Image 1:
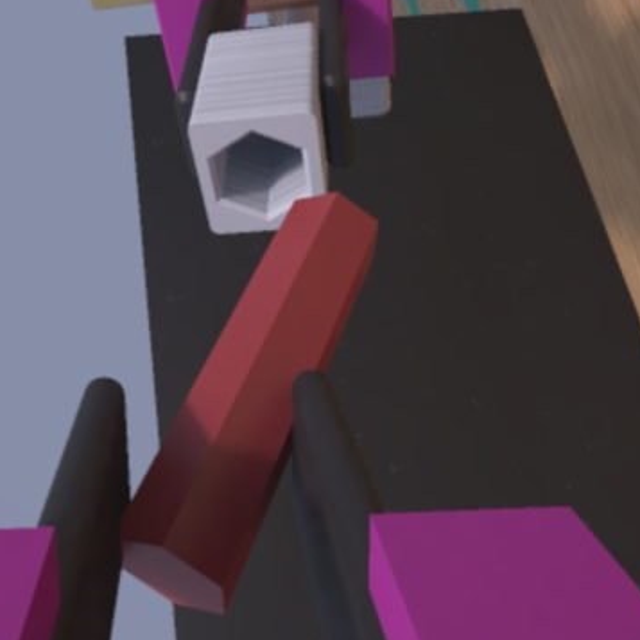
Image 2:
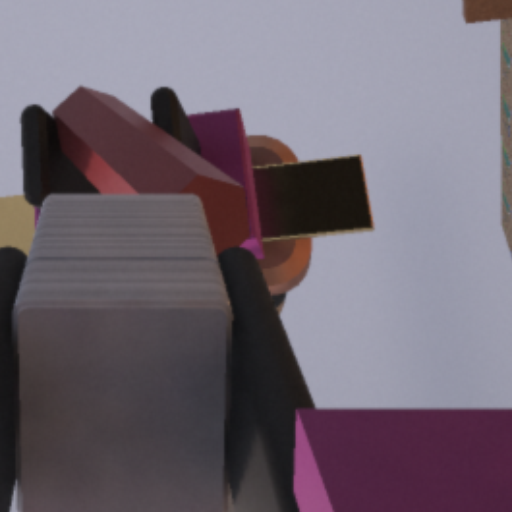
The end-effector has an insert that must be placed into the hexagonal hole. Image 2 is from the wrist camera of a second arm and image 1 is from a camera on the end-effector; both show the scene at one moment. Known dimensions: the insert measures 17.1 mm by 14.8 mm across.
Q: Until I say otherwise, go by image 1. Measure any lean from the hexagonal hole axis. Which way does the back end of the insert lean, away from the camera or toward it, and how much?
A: Away from the camera, 5 degrees.

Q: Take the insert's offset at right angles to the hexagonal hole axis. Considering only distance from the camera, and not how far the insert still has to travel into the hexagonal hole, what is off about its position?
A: It is too far from the camera

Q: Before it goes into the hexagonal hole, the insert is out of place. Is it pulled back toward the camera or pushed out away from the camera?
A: Pushed out

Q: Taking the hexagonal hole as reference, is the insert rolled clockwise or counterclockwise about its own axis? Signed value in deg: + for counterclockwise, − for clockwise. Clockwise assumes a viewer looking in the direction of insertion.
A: -9

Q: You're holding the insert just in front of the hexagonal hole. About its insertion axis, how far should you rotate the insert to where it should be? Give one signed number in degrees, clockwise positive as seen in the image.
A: -9°

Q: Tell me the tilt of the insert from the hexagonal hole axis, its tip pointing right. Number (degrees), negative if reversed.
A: 19

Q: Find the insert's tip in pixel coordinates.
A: (334, 228)

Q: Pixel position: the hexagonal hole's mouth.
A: (260, 177)

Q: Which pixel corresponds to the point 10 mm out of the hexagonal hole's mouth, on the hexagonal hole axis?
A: (256, 211)

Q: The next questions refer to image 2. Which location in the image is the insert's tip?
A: (205, 224)

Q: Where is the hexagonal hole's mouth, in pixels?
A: (122, 278)

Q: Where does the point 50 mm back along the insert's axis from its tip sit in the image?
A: (106, 138)

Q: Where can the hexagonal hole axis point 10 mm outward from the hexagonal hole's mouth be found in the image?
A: (122, 252)

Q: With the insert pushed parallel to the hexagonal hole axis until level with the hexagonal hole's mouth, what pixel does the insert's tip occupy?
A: (212, 252)

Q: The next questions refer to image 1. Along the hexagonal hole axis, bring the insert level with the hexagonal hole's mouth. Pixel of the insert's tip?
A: (333, 188)

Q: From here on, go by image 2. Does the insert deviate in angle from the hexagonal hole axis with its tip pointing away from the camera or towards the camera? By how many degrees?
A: away, 5°

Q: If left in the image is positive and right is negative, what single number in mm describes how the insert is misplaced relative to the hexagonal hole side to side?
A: -13.4 mm
